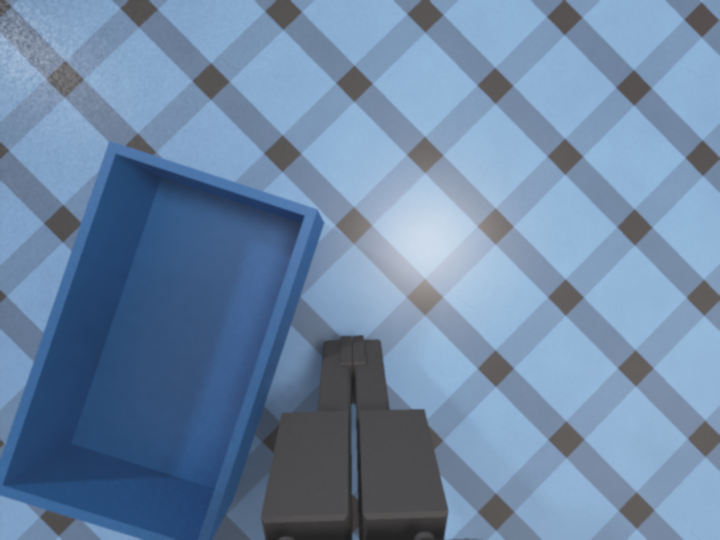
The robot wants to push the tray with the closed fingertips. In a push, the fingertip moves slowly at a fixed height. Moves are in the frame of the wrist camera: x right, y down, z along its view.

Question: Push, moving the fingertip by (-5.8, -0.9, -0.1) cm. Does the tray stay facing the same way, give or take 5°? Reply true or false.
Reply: true

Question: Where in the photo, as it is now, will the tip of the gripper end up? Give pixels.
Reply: (231, 335)

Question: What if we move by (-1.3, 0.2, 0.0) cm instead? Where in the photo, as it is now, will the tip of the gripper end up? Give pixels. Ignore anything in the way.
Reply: (325, 358)

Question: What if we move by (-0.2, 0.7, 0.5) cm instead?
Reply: (348, 366)

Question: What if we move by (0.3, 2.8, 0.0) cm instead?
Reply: (358, 413)

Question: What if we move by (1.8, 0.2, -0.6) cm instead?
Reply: (390, 362)
